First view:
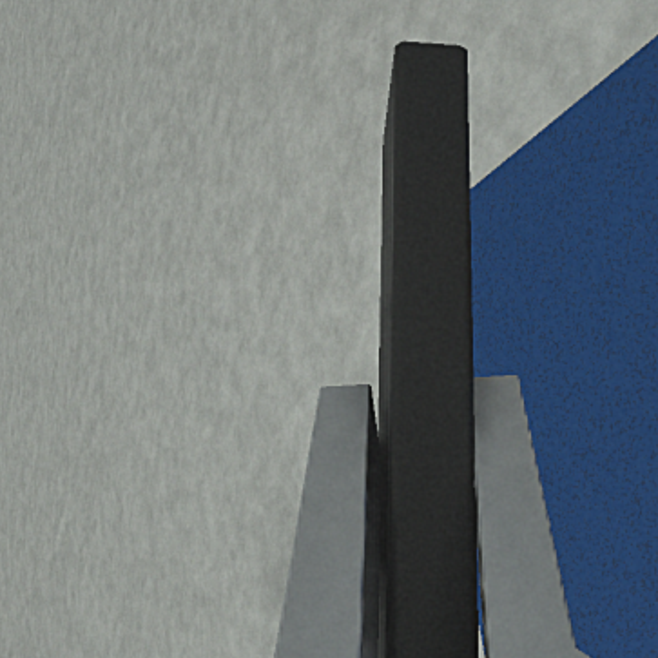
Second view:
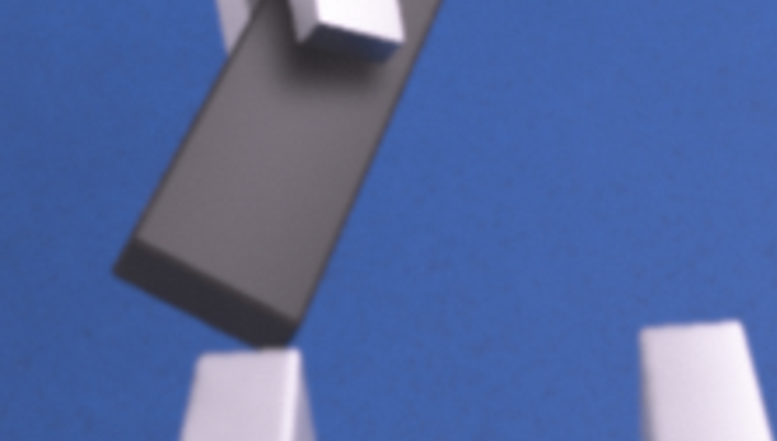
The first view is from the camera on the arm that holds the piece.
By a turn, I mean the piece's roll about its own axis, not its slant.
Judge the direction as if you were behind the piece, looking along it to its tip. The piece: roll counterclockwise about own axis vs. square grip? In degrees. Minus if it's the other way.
-9
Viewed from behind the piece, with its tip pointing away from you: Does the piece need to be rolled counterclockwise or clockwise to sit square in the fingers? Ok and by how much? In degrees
9° counterclockwise
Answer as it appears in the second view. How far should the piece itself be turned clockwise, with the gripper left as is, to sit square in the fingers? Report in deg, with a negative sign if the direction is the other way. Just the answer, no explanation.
+9
